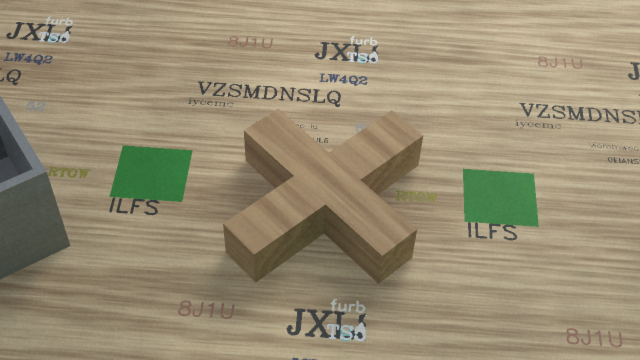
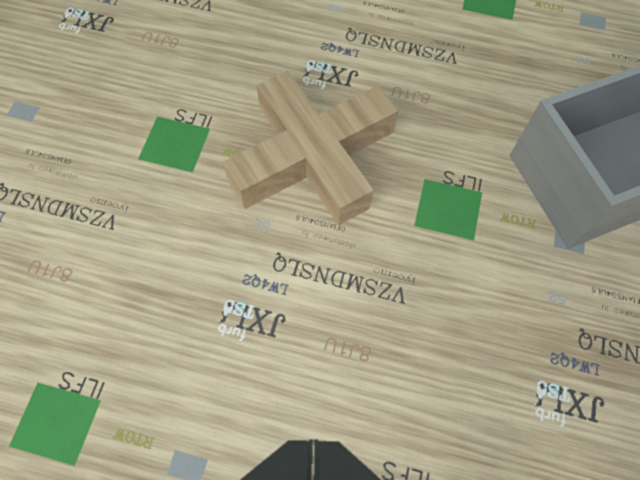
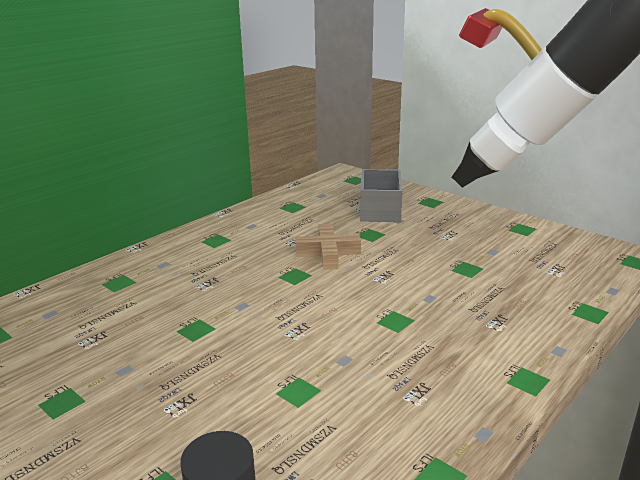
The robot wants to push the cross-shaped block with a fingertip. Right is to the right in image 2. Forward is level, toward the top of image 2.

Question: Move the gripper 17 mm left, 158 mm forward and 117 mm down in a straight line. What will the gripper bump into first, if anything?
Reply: The cross-shaped block
